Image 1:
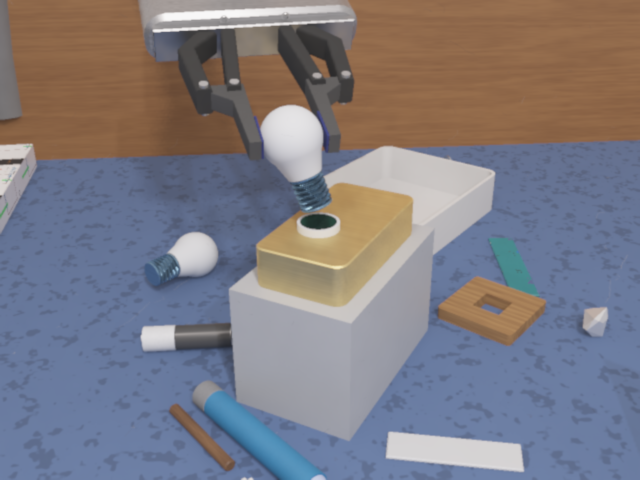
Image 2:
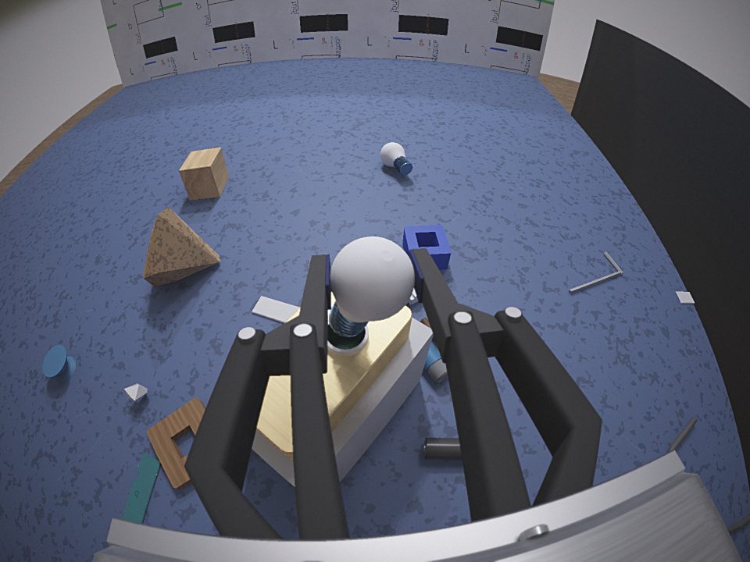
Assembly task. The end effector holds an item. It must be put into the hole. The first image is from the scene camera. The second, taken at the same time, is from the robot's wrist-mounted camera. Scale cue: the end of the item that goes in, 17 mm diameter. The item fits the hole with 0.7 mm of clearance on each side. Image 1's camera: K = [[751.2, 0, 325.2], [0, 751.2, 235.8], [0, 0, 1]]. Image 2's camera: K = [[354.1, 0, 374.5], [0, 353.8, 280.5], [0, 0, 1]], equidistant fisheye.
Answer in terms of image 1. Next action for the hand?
Tilt the item's back end 19° to the right and 5° toward the viewer, pivoting on its bottom. Shift the item 0.7 mm to the right and 0.7 mm away from the viewer. Then slide it straight in.
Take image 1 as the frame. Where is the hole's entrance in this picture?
x=318, y=221
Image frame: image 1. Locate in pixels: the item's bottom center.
x=316, y=205
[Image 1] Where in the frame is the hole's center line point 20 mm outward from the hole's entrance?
x=318, y=184
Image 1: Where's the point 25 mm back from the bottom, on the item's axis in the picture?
x=299, y=158
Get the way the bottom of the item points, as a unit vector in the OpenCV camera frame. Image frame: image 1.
[0.33, 0.87, 0.36]
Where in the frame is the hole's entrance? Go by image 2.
x=345, y=332
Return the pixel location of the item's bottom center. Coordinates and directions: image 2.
x=346, y=320
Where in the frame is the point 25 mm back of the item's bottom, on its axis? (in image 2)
x=363, y=293
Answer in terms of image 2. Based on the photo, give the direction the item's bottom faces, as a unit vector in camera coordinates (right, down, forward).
[-0.32, 0.50, 0.80]
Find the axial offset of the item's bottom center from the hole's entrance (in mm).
9.0
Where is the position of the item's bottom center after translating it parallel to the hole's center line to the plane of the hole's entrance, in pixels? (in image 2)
x=347, y=330
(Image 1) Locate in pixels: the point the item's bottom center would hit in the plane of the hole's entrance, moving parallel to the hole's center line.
x=317, y=222
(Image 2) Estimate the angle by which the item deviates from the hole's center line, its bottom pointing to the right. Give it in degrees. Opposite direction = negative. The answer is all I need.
-17
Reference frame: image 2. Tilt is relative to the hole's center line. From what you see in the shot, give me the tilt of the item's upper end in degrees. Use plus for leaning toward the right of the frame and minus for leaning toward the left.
17°
